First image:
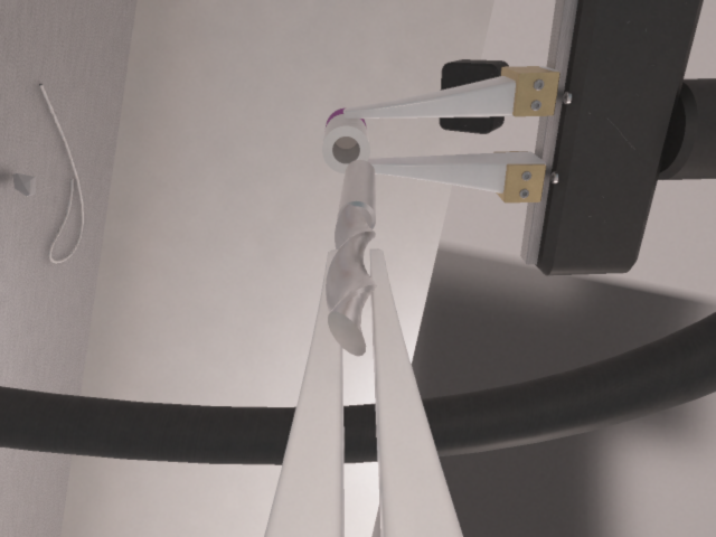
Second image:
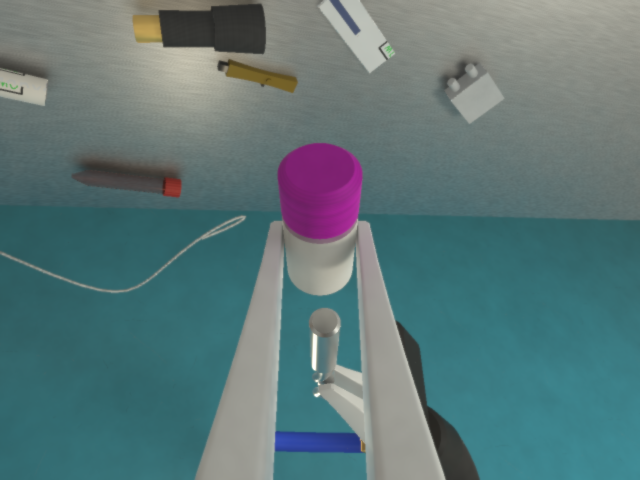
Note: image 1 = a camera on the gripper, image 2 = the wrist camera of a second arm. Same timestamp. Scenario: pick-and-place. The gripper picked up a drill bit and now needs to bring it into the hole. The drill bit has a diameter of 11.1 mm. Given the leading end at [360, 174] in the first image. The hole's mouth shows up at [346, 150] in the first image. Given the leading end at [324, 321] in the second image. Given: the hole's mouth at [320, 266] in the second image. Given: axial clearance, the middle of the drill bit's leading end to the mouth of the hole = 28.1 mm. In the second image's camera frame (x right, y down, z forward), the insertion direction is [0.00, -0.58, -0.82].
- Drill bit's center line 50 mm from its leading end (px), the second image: [323, 364]
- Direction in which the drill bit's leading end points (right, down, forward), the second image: [0.00, -0.53, -0.85]
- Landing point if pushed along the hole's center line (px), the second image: [325, 280]
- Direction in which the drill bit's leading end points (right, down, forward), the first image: [0.03, -0.46, 0.89]
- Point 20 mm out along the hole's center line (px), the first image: [346, 163]
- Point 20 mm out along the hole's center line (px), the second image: [320, 297]
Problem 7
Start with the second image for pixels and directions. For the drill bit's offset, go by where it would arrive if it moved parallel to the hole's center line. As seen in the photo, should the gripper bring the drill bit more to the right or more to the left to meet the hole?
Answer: It should bring it more to the left.
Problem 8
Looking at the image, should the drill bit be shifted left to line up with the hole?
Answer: Yes
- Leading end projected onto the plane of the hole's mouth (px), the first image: [358, 154]
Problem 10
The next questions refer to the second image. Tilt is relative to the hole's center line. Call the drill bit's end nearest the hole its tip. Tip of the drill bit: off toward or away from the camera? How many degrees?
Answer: Toward, 3°
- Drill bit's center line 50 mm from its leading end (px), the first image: [355, 226]
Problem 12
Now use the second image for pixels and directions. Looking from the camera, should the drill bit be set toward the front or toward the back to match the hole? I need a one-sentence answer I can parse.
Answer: It should be set toward the back.
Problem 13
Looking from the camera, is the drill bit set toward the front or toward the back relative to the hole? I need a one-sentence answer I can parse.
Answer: It is set toward the front.
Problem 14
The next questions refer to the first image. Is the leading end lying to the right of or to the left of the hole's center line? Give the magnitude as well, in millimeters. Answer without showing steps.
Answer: Right, 5.0 mm
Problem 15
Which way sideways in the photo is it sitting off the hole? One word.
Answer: right
